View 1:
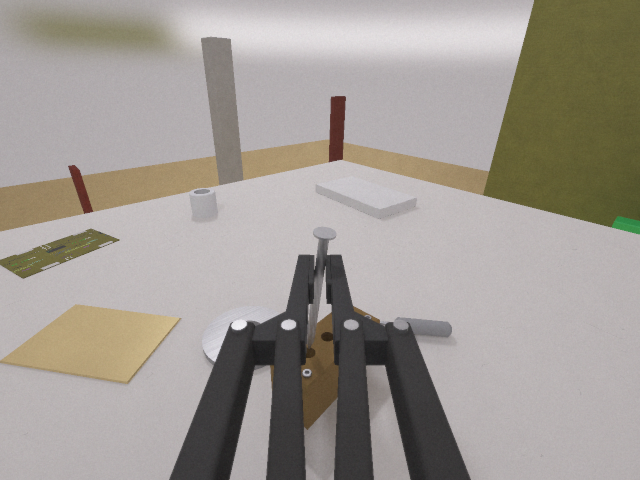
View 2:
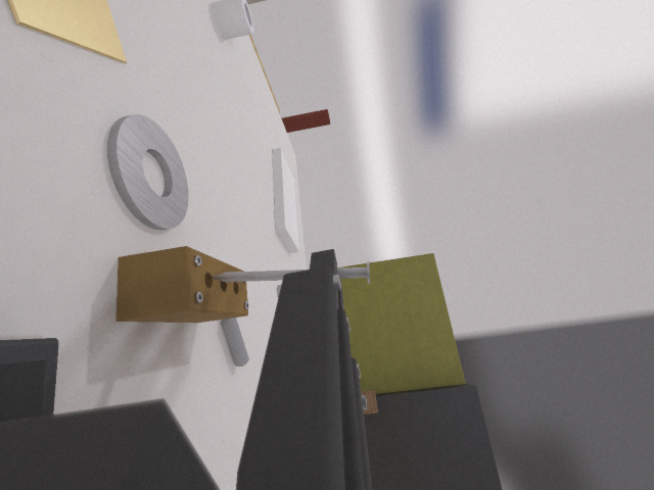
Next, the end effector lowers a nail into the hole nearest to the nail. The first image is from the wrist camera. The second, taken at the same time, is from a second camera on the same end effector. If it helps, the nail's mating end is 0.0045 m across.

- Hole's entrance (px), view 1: (308, 352)
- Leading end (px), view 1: (308, 348)
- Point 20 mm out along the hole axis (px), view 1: (308, 323)
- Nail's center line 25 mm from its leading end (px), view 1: (313, 314)
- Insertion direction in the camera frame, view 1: [-0.02, 0.89, 0.45]
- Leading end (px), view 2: (211, 277)
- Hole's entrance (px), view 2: (208, 280)
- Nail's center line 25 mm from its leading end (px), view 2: (264, 275)
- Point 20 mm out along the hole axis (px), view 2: (251, 273)
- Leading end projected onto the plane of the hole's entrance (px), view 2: (210, 277)
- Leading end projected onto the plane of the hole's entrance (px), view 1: (308, 349)
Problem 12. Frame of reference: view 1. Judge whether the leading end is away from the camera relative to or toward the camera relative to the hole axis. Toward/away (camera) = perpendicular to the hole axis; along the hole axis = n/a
Away
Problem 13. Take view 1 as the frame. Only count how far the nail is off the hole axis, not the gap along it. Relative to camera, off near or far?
Far
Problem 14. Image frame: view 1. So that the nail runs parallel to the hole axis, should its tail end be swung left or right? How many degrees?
5° left
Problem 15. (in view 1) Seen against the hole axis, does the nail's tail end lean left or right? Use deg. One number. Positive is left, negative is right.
-5
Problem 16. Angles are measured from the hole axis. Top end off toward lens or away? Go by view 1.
toward
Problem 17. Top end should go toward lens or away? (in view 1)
away
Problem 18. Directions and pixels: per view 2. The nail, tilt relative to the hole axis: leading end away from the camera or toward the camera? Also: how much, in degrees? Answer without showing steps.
1° away
